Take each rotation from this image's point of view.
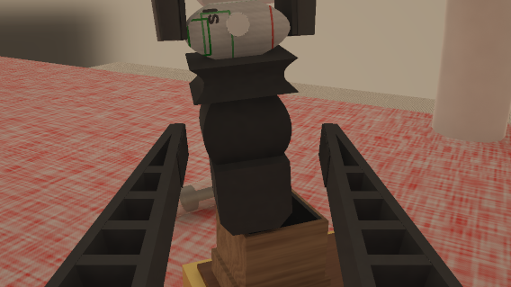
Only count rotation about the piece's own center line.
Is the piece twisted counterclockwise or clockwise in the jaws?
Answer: clockwise

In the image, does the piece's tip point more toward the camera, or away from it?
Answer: away
